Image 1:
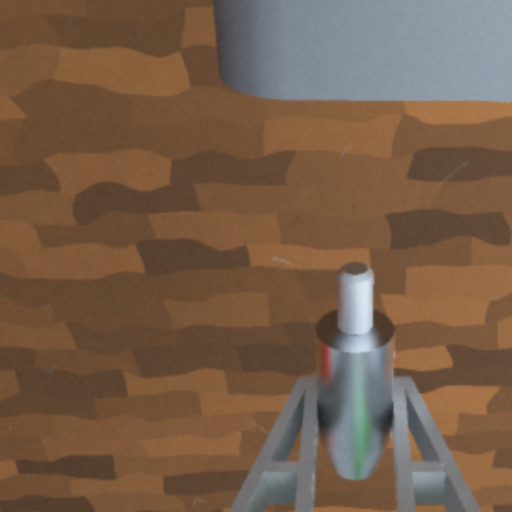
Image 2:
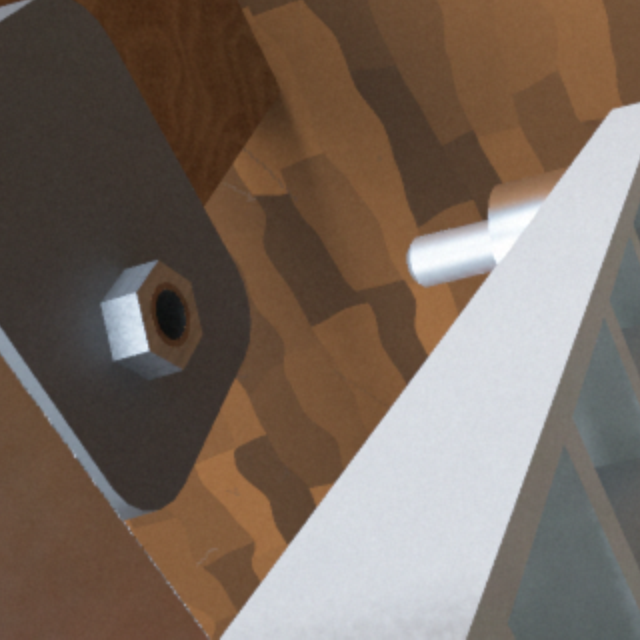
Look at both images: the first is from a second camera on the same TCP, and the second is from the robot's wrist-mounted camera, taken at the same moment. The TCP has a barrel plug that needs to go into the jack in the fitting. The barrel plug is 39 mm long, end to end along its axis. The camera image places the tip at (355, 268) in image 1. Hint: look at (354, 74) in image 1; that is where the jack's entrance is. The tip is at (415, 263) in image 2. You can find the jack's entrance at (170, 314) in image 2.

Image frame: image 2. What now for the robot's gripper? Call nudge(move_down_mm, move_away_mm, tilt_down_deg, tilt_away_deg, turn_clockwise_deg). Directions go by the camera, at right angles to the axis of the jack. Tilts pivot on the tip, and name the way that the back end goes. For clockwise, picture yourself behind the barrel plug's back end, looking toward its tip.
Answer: nudge(-2.2, 4.8, -3, 6, 0)
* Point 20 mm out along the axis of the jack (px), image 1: (352, 197)
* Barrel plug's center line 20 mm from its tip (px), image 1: (355, 374)
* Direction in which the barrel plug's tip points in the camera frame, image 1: [0.00, -0.90, -0.44]
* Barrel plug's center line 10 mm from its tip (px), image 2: (502, 242)
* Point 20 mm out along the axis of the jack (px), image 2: (343, 264)
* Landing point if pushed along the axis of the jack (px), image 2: (151, 341)
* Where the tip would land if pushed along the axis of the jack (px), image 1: (357, 90)
